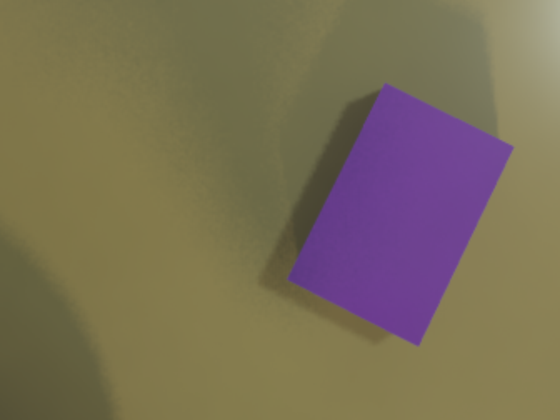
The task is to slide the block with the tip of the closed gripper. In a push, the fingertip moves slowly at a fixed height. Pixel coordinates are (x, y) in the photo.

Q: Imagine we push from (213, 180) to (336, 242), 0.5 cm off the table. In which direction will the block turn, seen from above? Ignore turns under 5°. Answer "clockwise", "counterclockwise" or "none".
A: counterclockwise
